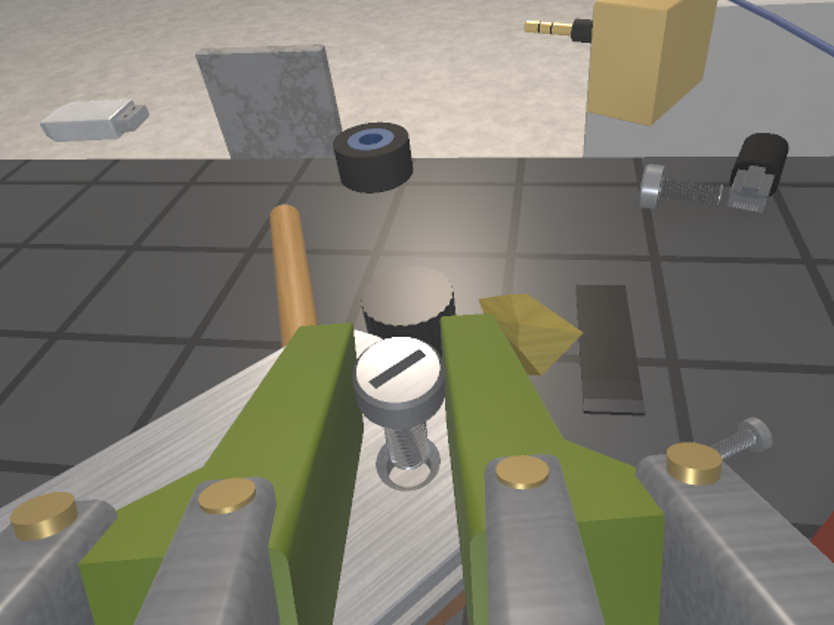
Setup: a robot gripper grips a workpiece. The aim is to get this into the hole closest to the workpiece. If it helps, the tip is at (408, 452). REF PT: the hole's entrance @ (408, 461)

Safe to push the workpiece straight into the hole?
Yes. It's lined up and straight, so slide it straight in.
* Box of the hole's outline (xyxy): [385, 442, 430, 481]
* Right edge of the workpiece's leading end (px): (428, 449)
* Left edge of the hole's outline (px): (385, 464)
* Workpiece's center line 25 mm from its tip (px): (398, 372)
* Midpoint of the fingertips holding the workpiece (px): (401, 375)
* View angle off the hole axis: 31°
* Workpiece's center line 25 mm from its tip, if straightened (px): (398, 371)
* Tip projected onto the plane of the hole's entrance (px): (409, 459)
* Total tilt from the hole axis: 0°
